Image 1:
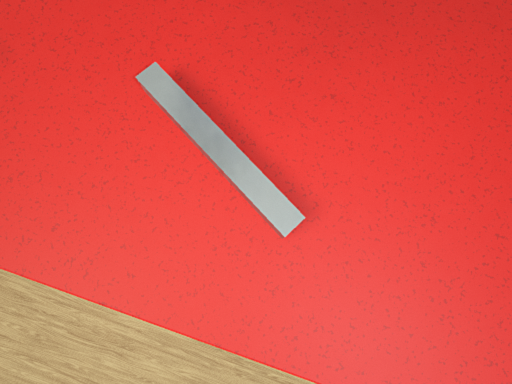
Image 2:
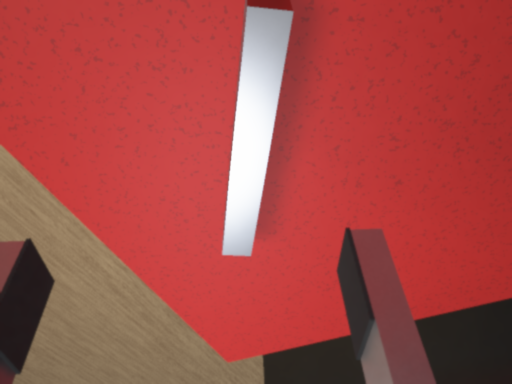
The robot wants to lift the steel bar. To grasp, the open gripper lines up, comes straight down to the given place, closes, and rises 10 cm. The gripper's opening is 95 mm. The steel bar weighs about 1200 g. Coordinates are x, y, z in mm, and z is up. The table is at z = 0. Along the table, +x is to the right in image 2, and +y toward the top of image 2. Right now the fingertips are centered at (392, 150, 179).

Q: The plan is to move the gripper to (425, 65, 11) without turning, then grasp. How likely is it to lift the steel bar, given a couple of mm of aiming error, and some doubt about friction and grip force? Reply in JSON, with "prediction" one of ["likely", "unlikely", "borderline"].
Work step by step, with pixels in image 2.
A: Open fingertips: (201, 149) and (327, 146)
Their height above the table: 11 mm
Way in: clear.
The fingers overlap it by 16 mm from their tips.
Width at the pads: 26 mm
Once gripped, the pads press on it head-on.
Weight: about 1200 g
Center of mass: (248, 150), 1 mm horizontally from the middle of where it's gripped
The pads can hold that.
Answer: {"prediction": "likely"}

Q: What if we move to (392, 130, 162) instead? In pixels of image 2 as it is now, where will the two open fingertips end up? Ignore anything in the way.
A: (76, 257) and (325, 248)

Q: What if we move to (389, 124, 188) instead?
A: (53, 328) and (327, 317)
